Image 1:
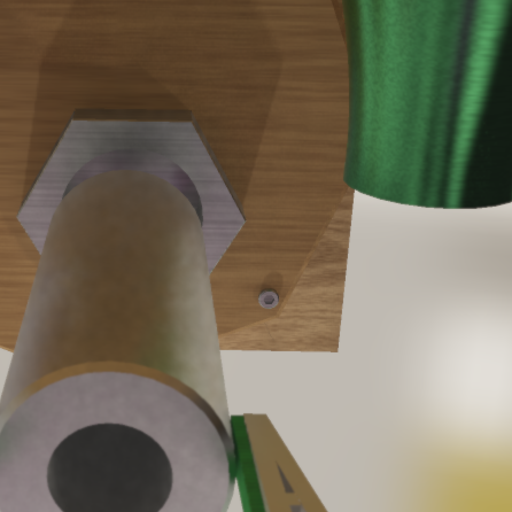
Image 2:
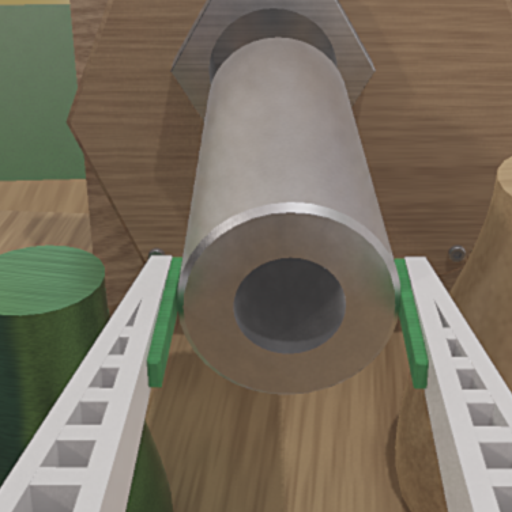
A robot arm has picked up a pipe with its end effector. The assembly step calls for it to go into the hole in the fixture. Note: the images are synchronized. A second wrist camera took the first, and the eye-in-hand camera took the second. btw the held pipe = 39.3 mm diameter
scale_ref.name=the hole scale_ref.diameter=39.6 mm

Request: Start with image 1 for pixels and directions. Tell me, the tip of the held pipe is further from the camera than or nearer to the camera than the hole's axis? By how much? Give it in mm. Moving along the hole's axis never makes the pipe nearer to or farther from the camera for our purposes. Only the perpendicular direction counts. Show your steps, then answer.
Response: Image 1: tip at (125, 245), hole at (131, 219)
Image 2: tip at (278, 105), hole at (273, 71)
Let g be the gap along the axis, d the offset away from image 1's camera, and s the offset to the right in image 1
s ≈ -1.0 mm
In image 1 it looks 6.8 mm out along the axis: 0.31 g + 0.95 d + 0.01 s = 6.8
In image 2 it looks 9.5 mm out along the axis: 0.3 g - 0.95 d - 0.09 s = 9.5
Solving: g = 26.6 mm, d = -1.5 mm
Answer: nearer, 1.5 mm
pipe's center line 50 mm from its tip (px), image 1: (119, 328)
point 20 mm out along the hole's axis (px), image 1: (129, 243)
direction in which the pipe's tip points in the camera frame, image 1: [0.03, -0.40, 0.92]
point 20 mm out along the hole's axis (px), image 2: (274, 92)
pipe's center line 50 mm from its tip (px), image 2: (282, 176)
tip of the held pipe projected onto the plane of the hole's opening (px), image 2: (276, 76)
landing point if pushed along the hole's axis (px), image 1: (127, 213)
